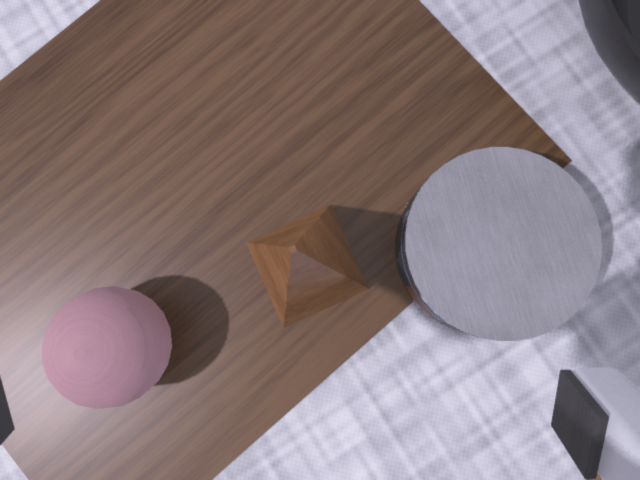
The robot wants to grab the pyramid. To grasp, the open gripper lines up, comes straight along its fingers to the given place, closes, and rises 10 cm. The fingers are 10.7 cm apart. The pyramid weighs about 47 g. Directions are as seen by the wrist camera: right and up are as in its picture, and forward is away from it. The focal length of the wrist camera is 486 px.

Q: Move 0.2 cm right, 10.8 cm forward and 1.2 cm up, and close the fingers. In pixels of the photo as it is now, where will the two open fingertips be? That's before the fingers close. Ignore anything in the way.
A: (178, 287) and (433, 284)

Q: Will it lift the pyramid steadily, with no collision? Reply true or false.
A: true

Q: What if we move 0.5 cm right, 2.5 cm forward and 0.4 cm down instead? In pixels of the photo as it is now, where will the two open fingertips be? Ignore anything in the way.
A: (93, 382) and (526, 379)
